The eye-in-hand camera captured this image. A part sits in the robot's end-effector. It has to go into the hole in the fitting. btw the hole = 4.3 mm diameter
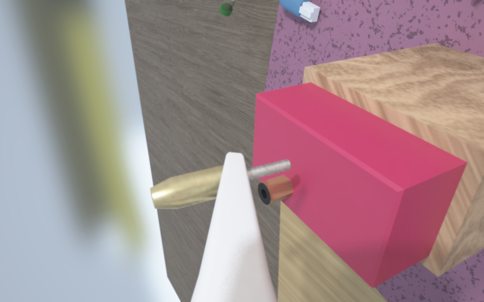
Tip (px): [289, 164]
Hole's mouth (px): [264, 193]
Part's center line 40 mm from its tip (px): [180, 191]
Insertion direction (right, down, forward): [0.86, -0.24, 0.44]
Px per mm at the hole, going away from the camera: 1.1
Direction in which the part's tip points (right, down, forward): [0.92, -0.21, 0.32]
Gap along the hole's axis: 1.6 mm
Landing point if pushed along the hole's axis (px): [293, 163]

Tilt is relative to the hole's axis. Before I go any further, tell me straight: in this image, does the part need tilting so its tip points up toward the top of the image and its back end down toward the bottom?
Yes

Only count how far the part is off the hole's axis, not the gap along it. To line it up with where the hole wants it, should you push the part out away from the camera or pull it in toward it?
Push out

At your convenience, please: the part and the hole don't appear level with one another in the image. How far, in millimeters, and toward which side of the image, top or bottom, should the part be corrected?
Toward the bottom, 7.7 mm

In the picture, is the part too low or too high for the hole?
It's too high in the picture.

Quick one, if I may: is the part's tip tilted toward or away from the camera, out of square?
Toward

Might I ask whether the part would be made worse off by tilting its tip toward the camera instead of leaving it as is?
Yes
